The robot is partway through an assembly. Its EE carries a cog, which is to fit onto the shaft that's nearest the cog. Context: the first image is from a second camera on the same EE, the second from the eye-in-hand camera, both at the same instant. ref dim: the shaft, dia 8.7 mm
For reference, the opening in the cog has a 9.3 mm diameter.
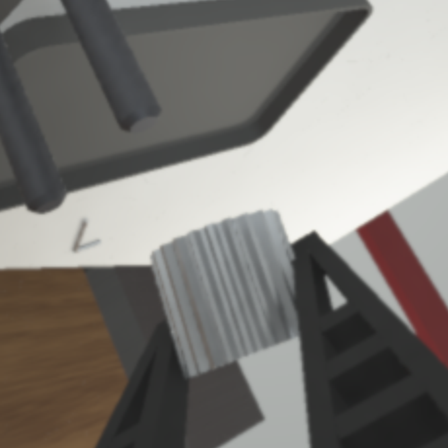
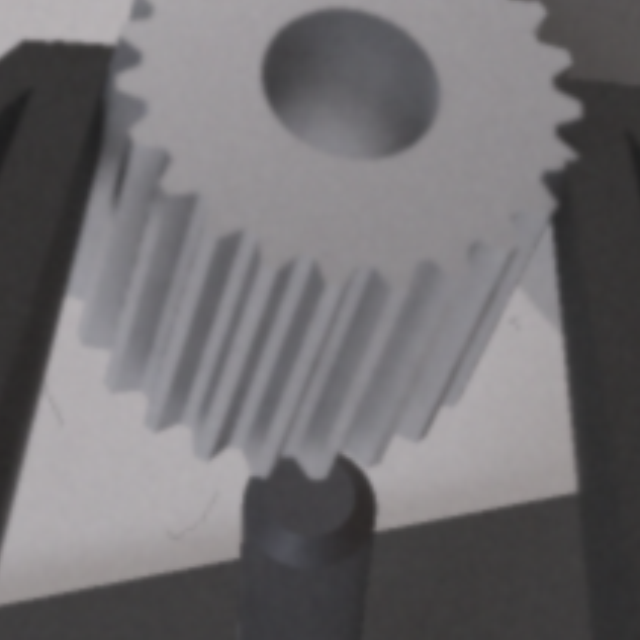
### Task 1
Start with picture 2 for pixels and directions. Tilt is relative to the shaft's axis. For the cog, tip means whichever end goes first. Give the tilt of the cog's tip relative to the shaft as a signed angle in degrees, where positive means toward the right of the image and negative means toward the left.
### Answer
-9°
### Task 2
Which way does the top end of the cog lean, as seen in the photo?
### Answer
Right
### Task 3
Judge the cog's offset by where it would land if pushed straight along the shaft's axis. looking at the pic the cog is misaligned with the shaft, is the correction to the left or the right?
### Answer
to the right
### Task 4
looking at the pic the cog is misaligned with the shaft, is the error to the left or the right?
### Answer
to the left
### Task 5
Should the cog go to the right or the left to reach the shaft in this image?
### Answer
The right
